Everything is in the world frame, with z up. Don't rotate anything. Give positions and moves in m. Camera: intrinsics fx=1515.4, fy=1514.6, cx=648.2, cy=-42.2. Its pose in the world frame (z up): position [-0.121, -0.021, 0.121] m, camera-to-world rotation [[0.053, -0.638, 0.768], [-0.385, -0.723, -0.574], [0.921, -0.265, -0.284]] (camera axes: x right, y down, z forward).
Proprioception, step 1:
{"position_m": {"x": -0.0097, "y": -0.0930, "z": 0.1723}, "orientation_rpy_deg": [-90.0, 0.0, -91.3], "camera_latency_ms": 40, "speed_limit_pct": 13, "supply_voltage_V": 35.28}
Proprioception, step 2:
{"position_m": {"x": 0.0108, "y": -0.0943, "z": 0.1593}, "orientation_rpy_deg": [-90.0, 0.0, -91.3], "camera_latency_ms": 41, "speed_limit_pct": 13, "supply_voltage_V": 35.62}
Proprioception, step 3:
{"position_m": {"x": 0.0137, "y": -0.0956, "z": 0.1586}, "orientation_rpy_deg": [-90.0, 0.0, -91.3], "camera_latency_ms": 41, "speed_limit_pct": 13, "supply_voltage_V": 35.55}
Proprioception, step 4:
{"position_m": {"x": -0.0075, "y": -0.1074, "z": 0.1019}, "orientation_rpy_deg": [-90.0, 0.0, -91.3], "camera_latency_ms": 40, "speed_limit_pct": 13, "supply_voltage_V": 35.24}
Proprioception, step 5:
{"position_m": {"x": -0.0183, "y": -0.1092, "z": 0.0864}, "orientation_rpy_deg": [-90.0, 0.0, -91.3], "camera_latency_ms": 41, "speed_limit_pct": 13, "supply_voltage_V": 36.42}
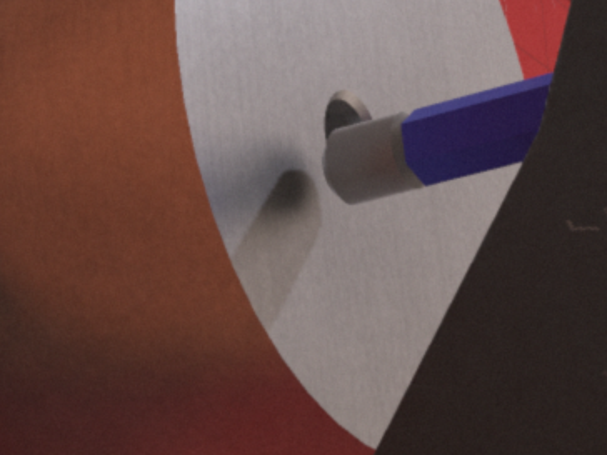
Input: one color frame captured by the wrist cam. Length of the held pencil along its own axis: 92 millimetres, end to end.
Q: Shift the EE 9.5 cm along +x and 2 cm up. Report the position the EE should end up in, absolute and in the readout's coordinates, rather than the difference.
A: {"x": 0.0767, "y": -0.1092, "z": 0.1064}

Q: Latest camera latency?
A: 41 ms
